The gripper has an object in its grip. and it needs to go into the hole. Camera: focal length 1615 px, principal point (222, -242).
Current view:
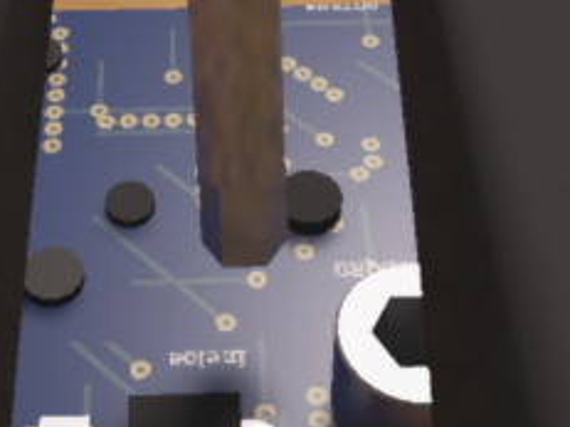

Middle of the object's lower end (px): (244, 244)
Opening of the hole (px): (418, 330)
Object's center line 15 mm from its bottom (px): (239, 118)
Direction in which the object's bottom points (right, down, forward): [0.04, 0.91, 0.42]
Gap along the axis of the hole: 2 mm
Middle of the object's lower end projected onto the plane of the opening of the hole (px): (244, 255)
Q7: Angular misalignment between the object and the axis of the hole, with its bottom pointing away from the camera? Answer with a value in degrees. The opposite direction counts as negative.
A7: -9
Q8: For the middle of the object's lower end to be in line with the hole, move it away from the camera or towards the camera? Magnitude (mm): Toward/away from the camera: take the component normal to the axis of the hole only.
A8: Towards, 7 mm
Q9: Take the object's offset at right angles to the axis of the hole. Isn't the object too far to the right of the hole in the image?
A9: No
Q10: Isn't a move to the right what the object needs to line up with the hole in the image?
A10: Yes
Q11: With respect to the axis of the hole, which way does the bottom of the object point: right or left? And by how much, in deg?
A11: Right, 3°
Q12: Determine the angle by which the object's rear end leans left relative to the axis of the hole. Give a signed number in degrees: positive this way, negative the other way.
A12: 3
